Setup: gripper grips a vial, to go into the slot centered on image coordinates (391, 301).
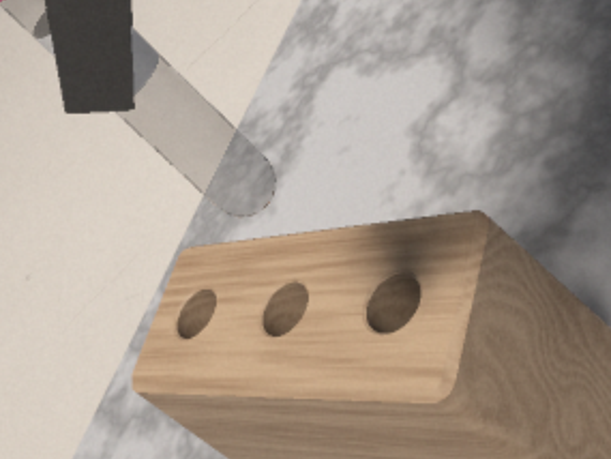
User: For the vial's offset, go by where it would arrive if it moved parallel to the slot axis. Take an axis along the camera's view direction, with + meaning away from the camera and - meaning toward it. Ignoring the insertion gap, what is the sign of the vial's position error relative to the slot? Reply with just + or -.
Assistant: -

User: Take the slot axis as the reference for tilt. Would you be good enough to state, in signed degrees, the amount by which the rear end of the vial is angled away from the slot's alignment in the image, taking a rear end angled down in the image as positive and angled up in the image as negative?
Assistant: -3°

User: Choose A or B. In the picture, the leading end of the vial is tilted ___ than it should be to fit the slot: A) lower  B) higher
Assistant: A

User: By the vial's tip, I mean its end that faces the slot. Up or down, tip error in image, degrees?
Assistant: Down 3°

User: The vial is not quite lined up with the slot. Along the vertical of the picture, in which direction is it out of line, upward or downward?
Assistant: Downward
